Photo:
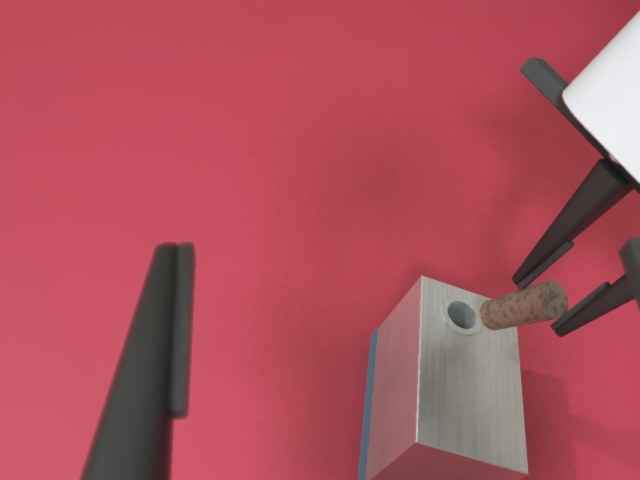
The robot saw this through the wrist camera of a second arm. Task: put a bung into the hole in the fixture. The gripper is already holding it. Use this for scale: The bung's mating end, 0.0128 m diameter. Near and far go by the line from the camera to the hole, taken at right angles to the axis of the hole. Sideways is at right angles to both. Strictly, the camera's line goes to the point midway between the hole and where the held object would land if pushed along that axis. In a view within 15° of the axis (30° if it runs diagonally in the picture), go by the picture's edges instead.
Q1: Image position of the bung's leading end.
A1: [491, 315]
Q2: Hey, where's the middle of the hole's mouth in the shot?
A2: [462, 314]
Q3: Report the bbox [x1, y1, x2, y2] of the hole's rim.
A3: [447, 301, 476, 328]
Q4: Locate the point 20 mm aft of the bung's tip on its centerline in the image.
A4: [529, 305]
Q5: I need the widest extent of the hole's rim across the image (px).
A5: 33
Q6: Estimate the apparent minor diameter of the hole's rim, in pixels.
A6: 23
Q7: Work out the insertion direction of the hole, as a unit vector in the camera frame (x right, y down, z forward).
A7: [-0.34, 0.59, 0.74]
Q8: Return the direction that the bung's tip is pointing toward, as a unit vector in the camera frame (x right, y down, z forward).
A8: [-0.47, 0.27, 0.84]
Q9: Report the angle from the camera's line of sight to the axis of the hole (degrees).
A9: 45
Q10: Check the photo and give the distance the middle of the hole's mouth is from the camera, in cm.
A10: 28.2 cm
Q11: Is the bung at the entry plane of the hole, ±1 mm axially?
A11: No
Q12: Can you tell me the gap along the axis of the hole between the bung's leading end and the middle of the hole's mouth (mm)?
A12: 12.5
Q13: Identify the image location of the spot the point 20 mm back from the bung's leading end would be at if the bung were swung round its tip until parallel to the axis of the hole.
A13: [520, 287]
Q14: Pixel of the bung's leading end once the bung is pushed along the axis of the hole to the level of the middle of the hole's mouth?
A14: [475, 330]
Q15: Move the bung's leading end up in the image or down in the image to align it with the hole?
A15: Up
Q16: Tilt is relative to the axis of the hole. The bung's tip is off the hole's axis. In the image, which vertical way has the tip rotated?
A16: Up
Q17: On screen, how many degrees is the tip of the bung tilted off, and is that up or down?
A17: 20°, up
